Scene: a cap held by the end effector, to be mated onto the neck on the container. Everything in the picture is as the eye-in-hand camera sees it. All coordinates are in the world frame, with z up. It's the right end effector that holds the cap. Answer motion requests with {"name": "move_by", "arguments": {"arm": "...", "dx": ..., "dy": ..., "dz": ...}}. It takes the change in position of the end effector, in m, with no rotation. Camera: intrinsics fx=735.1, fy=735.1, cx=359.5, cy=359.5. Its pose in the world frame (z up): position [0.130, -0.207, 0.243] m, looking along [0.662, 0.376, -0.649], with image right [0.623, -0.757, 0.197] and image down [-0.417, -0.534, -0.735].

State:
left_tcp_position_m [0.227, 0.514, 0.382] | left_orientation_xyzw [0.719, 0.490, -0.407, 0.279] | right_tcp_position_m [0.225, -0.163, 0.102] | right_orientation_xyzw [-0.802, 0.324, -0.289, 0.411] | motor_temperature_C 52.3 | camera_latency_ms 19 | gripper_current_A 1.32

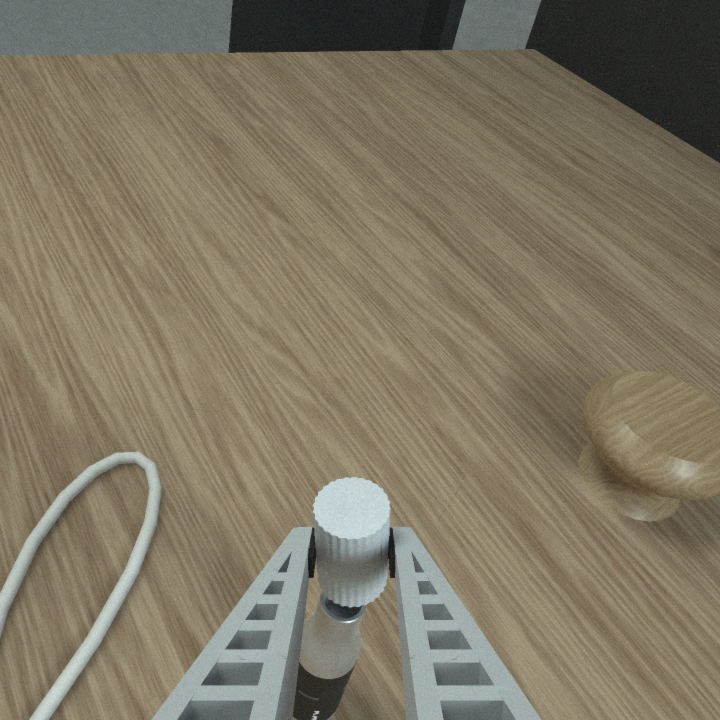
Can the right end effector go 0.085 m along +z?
{"name": "move_by", "arguments": {"arm": "right", "dx": 0.000, "dy": 0.000, "dz": 0.085}}
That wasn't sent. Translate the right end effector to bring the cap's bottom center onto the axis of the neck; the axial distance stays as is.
{"name": "move_by", "arguments": {"arm": "right", "dx": -0.001, "dy": 0.000, "dz": 0.000}}
